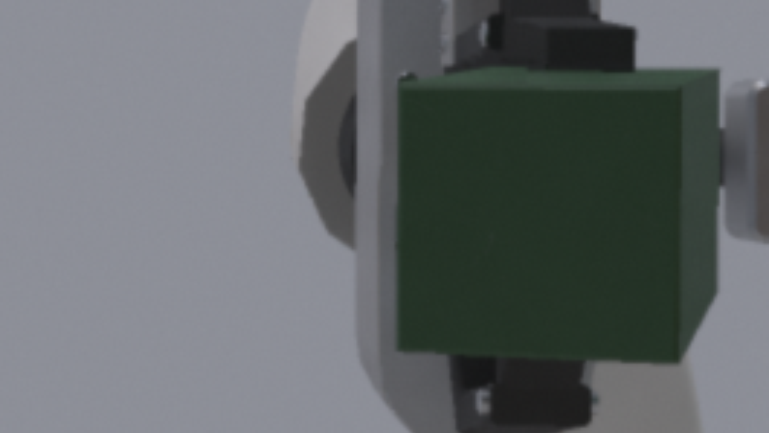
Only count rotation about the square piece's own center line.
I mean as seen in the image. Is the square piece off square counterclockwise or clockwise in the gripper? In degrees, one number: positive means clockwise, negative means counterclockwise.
0
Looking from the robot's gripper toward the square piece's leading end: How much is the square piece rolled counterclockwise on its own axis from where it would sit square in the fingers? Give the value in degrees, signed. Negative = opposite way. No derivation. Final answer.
0
